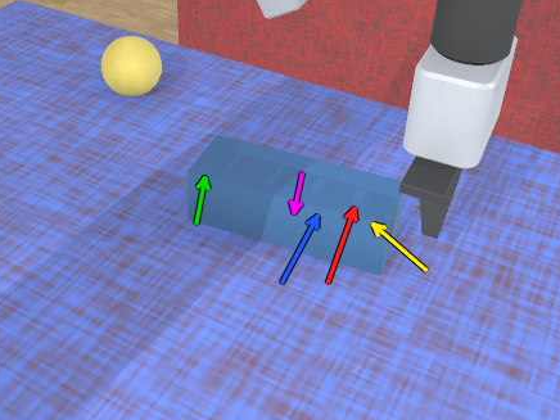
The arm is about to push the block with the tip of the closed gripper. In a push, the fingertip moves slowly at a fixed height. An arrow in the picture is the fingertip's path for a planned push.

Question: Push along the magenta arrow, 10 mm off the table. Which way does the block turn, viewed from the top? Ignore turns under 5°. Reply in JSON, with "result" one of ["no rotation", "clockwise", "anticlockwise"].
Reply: {"result": "no rotation"}
